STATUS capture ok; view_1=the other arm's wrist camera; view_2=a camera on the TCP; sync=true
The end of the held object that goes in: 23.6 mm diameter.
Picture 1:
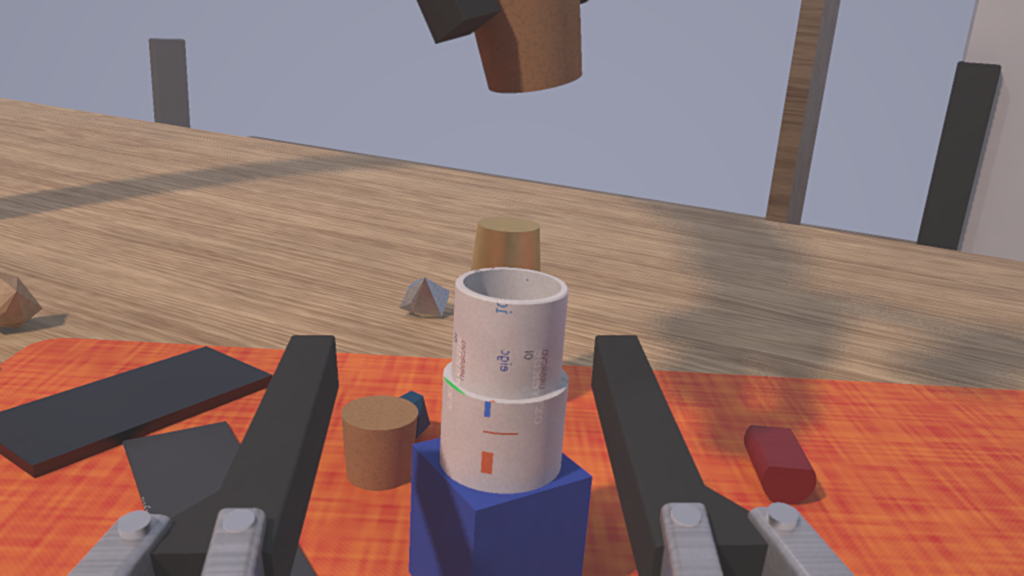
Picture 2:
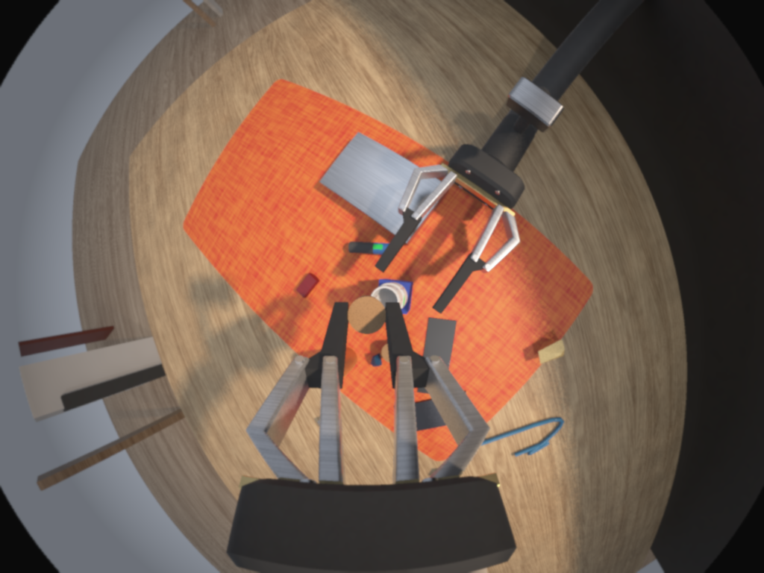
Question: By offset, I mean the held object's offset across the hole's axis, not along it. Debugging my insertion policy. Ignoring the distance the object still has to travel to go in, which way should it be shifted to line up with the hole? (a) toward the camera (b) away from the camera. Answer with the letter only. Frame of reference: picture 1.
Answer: a
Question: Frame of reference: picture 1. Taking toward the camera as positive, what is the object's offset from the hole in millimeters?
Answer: -4 mm
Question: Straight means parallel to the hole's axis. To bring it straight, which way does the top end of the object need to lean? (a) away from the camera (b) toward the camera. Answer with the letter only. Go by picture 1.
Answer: a
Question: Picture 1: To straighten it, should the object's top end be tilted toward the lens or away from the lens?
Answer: Away from the lens, 8.1 degrees.
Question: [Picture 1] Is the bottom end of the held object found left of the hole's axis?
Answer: no
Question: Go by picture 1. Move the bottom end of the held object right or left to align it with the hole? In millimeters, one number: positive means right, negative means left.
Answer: -2
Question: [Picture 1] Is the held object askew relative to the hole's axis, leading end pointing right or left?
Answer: right
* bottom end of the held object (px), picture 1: (535, 80)
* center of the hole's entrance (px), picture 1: (512, 283)
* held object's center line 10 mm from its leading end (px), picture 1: (528, 35)
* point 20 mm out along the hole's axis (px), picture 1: (517, 202)
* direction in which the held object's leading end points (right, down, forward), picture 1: [0.15, 0.89, 0.43]
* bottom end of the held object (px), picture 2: (366, 309)
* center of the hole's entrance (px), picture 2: (384, 301)
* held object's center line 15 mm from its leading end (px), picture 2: (366, 313)
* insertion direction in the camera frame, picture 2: [0.20, -0.04, 0.98]
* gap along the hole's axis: 47 mm
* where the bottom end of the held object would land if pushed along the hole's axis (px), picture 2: (380, 303)
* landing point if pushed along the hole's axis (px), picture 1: (520, 279)
